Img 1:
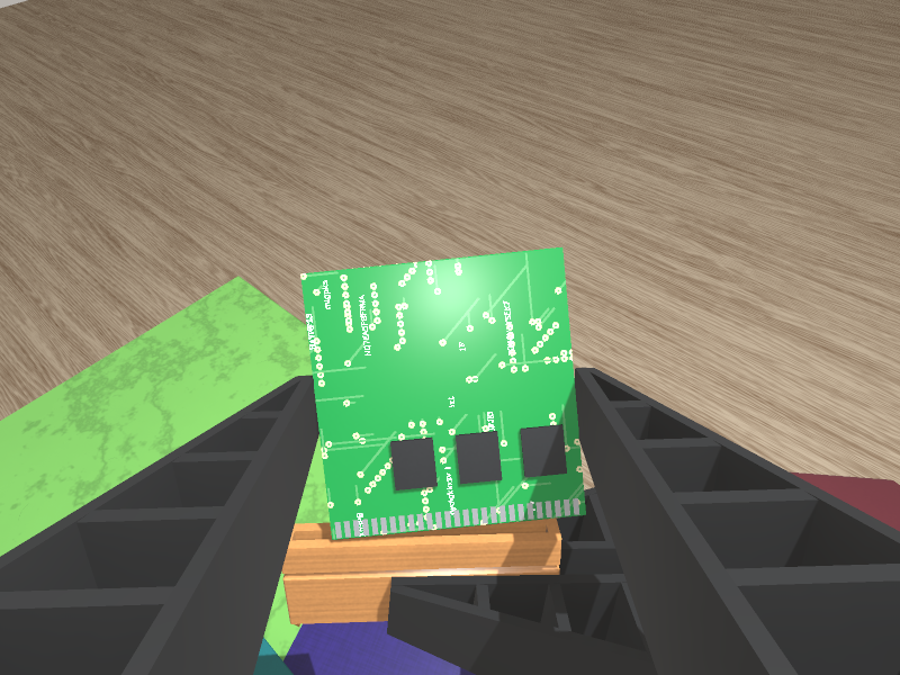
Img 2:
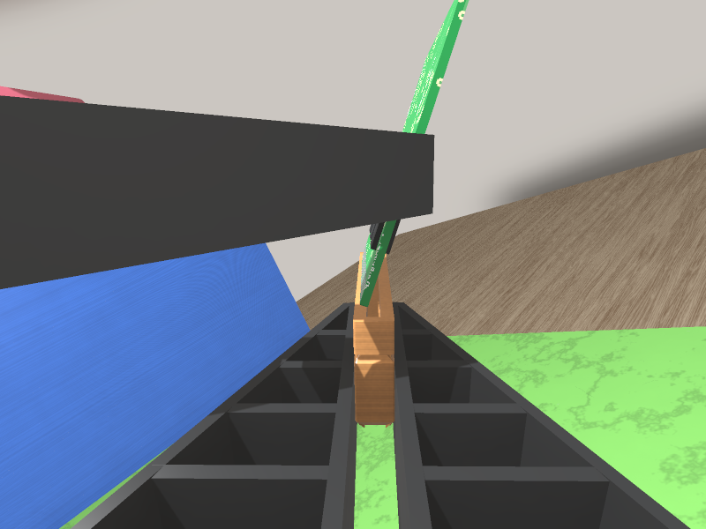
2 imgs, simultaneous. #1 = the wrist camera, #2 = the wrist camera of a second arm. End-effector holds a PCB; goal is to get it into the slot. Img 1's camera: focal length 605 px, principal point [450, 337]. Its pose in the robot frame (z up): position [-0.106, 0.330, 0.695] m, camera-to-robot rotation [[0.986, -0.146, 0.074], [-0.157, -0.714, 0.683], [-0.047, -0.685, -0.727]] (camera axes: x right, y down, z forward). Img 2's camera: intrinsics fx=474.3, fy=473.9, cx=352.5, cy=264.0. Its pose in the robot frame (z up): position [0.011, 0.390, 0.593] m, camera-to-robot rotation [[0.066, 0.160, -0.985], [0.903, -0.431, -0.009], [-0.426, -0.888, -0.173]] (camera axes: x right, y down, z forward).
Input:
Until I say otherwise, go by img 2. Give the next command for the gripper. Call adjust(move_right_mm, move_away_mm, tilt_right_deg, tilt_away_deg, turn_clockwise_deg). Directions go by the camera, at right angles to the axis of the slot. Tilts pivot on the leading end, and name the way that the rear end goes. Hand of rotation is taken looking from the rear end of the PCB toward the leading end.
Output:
adjust(2.2, 8.6, -19, -4, 0)
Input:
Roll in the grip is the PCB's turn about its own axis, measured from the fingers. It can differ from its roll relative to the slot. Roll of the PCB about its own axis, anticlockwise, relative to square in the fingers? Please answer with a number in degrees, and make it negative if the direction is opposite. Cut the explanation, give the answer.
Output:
-1
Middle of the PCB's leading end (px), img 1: [458, 526]
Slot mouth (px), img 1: [420, 531]
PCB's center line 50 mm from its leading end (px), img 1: [435, 299]
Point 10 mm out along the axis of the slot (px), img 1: [418, 495]
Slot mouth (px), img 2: [373, 278]
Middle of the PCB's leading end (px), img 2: [364, 276]
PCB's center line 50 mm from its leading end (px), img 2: [432, 65]
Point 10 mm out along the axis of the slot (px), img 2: [372, 240]
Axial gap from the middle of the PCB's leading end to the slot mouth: 2.9 mm
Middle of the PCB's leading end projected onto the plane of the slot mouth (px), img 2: [364, 287]
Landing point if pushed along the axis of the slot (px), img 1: [459, 537]
